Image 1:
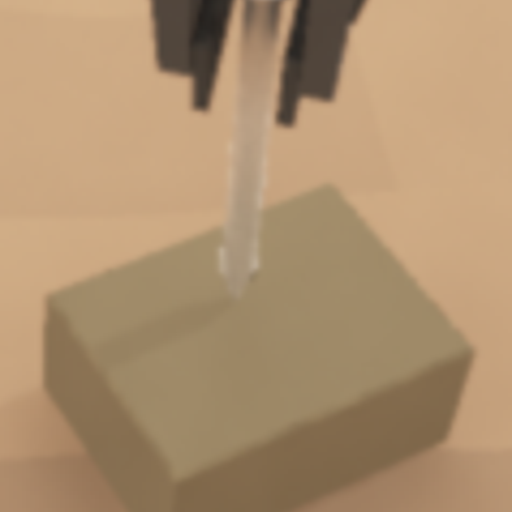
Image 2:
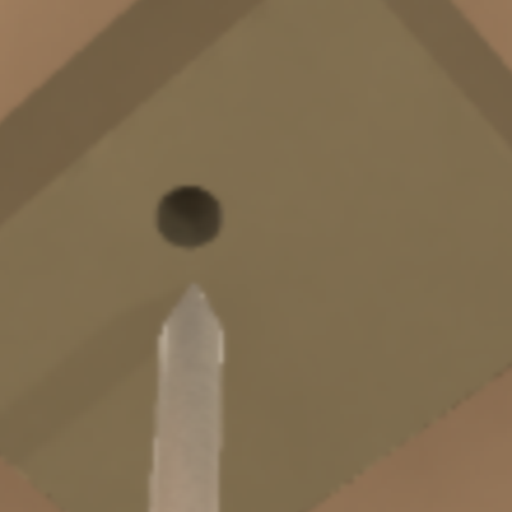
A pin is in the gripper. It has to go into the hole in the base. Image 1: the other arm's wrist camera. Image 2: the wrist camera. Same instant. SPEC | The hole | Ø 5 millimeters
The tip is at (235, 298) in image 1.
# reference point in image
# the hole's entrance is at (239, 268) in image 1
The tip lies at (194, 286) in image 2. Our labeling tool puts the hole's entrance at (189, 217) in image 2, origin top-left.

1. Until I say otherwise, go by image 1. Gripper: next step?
Shift the pin 5.7 mm to the far side. Then guide it straight in.
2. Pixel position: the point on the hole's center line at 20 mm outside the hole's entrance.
(254, 165)
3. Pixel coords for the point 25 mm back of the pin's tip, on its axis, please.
(246, 171)
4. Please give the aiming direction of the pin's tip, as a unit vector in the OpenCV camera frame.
[0.03, 0.56, 0.83]
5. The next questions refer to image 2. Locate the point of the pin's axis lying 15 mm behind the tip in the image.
(189, 400)
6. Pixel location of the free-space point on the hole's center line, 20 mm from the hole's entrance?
(190, 360)
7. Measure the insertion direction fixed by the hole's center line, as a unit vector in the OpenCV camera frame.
[0.00, -0.63, 0.77]
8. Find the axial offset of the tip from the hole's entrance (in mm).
0.2
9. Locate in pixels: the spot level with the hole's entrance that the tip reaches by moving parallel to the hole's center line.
(194, 285)
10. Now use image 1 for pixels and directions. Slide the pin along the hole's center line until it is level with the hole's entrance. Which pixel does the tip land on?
(234, 299)
